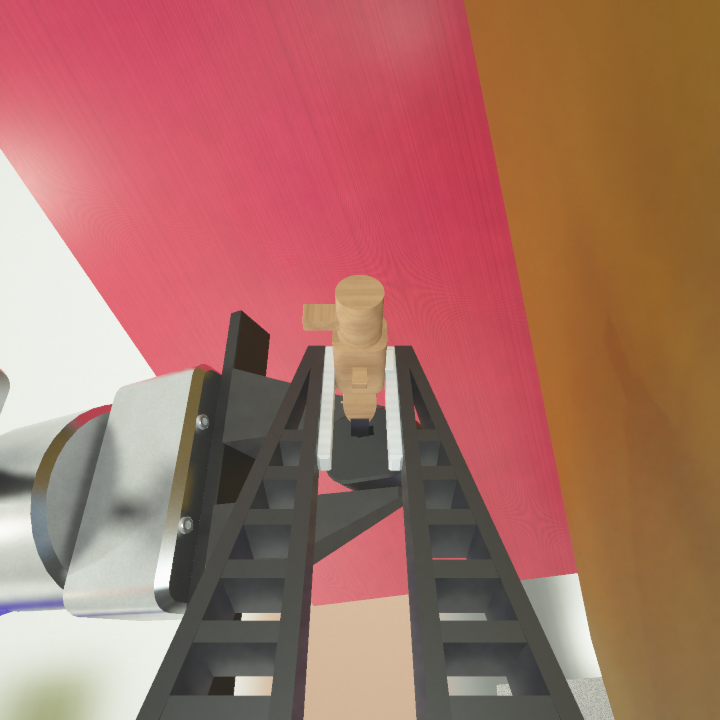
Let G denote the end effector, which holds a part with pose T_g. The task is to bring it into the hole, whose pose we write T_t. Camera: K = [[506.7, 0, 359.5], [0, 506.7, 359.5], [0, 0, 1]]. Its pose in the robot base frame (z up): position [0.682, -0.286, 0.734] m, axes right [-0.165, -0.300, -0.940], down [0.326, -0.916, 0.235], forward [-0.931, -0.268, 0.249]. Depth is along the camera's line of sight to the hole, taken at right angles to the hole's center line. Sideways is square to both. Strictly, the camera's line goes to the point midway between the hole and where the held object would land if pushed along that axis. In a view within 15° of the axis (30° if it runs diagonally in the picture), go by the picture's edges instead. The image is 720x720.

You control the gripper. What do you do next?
Tilt the part's rear end 19.4 deg down in the image and 19.9 deg away from the camera, pivoting on its leading end. Shift the part 1.2 mm up in the image and 4.9 mm away from the camera. Then push it straight in.
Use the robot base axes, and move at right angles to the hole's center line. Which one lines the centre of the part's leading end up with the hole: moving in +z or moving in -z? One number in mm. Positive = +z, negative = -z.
2.6
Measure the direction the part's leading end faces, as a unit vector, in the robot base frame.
[-0.62, -0.71, 0.34]
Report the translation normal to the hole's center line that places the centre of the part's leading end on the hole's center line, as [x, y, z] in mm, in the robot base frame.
[-3.5, 2.6, 2.6]
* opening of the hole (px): (365, 431)
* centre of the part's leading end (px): (359, 432)
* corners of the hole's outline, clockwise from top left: (357, 428), (373, 425), (373, 434), (357, 437)
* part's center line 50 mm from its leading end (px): (359, 319)
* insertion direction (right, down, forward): [0.46, 0.44, 0.77]
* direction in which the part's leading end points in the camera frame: [0.00, 0.53, 0.85]
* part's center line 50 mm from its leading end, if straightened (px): (237, 344)
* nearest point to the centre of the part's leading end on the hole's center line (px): (350, 420)
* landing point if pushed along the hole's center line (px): (374, 443)
